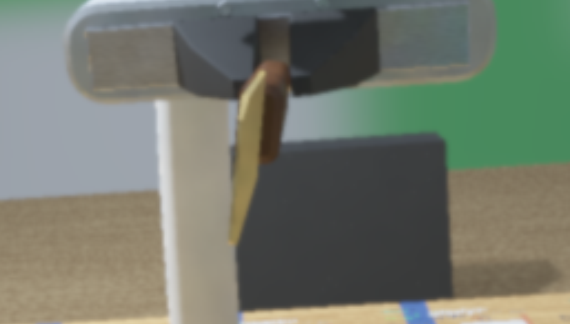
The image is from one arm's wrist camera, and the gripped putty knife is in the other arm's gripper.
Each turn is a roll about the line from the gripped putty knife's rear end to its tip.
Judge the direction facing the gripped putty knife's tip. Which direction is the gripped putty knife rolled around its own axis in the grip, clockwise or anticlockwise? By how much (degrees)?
clockwise, 9°

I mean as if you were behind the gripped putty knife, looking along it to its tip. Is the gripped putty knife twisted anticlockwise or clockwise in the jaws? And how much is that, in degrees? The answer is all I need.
anticlockwise, 9°

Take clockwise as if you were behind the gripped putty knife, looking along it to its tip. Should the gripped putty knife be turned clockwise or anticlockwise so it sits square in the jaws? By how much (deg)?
clockwise, 9°

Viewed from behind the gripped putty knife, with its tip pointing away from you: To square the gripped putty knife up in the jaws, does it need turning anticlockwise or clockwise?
clockwise
